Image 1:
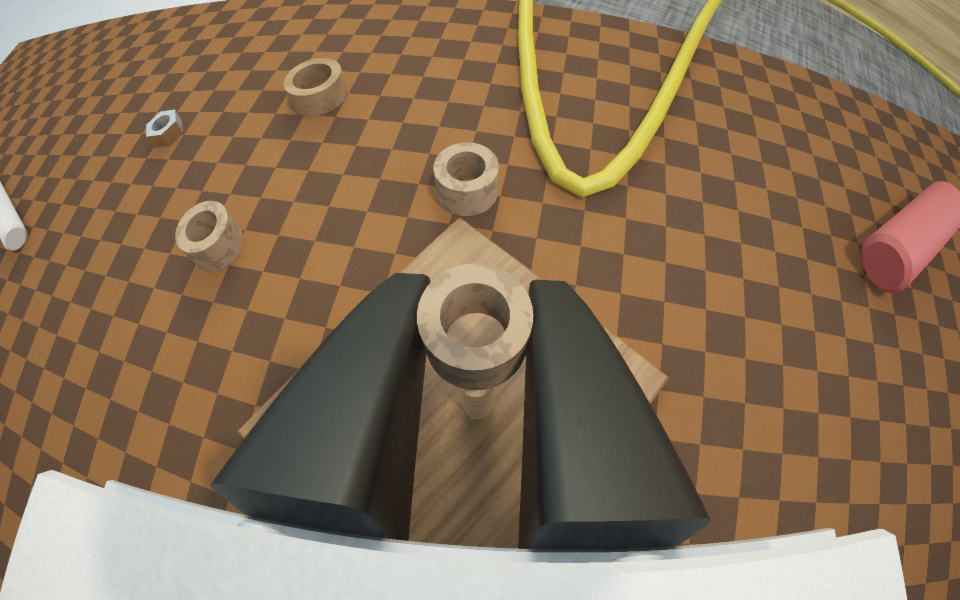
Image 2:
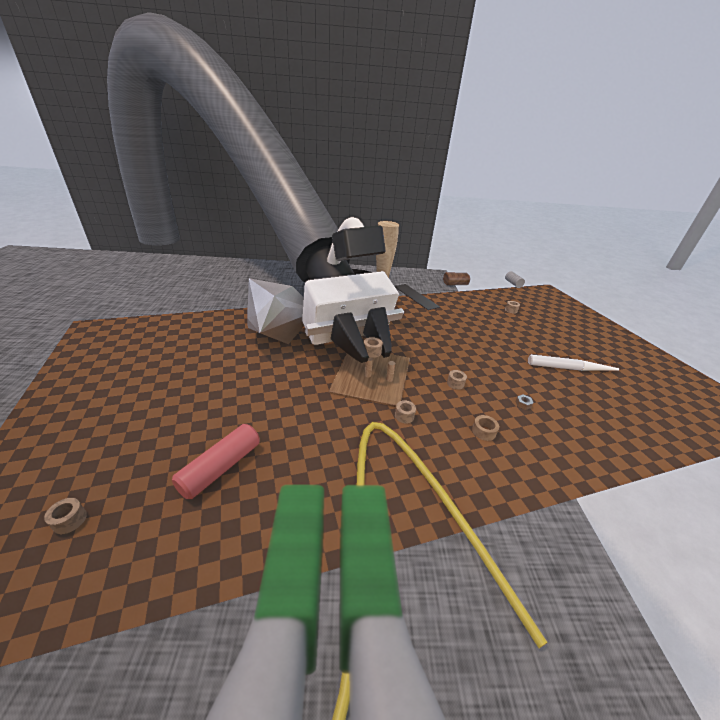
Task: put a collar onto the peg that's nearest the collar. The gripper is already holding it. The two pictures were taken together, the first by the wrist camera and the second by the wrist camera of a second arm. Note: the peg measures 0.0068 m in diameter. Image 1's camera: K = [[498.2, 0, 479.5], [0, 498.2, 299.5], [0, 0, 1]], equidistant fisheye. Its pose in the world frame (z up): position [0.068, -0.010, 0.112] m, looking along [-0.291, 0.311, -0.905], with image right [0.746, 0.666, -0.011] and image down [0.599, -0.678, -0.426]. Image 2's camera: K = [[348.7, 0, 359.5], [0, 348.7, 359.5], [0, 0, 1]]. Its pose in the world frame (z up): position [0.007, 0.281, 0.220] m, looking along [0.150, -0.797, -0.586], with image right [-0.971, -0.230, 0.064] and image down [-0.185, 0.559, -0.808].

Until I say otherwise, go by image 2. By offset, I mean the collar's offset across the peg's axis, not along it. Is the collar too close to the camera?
Yes.
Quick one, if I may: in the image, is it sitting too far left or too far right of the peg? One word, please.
right
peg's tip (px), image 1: (476, 379)
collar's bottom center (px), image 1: (476, 341)
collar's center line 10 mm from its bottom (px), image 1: (475, 318)
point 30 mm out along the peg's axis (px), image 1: (472, 314)
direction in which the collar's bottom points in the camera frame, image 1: [0.01, 0.43, 0.90]
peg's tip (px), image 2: (369, 358)
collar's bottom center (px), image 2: (372, 352)
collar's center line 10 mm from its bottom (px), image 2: (373, 343)
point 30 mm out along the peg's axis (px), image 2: (372, 332)
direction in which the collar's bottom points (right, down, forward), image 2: [-0.06, 0.81, 0.59]
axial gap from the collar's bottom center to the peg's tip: 10 mm
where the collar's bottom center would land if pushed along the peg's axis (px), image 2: (371, 361)
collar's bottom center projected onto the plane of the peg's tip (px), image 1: (477, 359)
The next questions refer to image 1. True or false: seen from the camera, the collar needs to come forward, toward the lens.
True
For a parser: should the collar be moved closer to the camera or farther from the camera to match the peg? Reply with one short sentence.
It should be moved closer to the camera.
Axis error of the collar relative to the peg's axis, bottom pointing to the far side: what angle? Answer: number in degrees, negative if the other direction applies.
0
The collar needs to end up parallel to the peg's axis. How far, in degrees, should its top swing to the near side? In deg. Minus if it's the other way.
0
